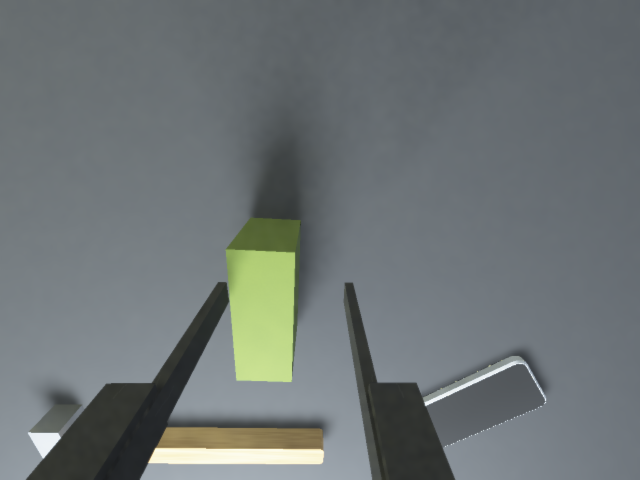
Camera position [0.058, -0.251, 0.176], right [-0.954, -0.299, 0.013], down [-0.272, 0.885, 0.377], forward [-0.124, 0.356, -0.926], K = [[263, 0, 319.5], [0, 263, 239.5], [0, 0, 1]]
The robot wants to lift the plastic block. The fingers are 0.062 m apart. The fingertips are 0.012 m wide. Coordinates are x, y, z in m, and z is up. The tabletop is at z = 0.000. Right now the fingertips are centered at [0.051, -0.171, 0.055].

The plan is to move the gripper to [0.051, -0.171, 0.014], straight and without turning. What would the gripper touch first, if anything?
The plastic block
